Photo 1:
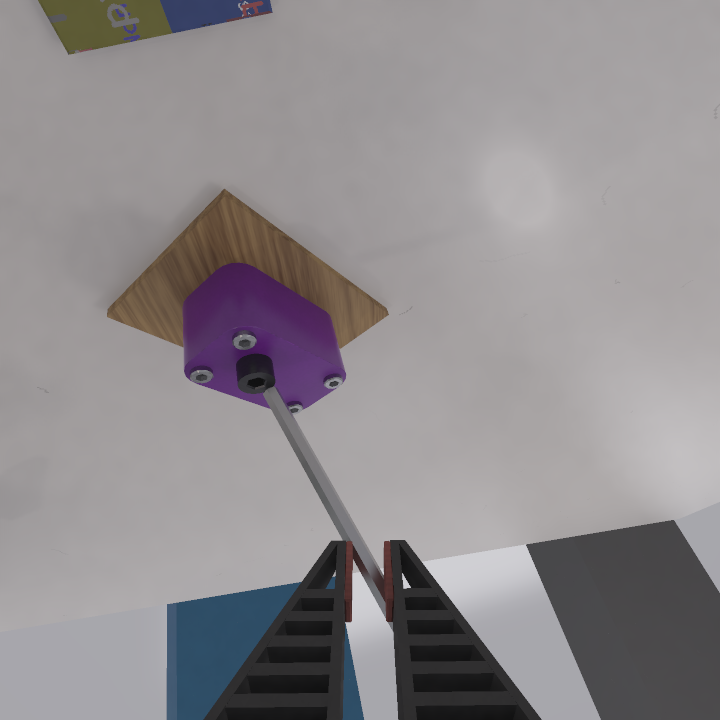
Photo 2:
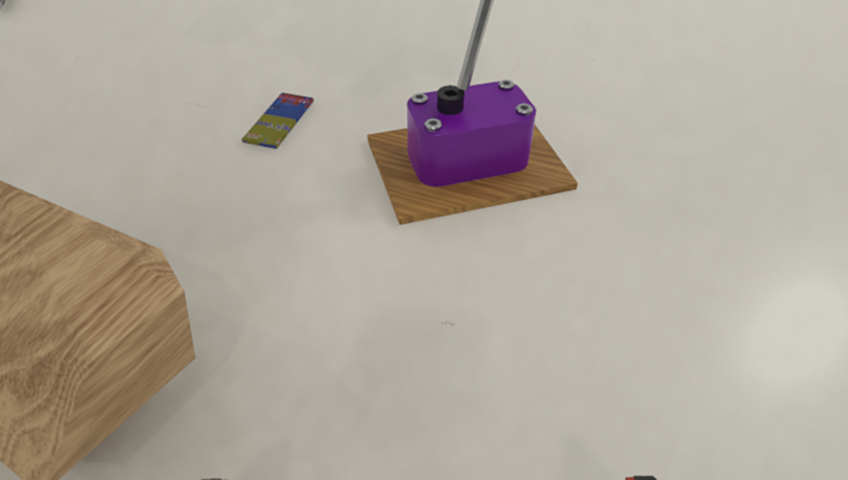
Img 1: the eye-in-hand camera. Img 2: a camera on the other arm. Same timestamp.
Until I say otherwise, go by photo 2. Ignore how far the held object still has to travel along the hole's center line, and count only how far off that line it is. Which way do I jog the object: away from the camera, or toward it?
toward
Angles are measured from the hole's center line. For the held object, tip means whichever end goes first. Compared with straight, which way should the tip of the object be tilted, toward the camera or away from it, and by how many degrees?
Away from the camera, 15°
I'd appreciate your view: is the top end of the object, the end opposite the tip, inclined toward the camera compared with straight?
No
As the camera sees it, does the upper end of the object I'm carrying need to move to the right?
No
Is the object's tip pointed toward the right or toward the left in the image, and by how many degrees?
Toward the left, 13°
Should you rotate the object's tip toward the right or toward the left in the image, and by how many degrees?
Toward the right, 13°
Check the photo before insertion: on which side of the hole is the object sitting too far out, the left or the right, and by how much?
The right, 4.3 mm
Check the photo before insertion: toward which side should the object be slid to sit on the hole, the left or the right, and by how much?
The left, 4.3 mm
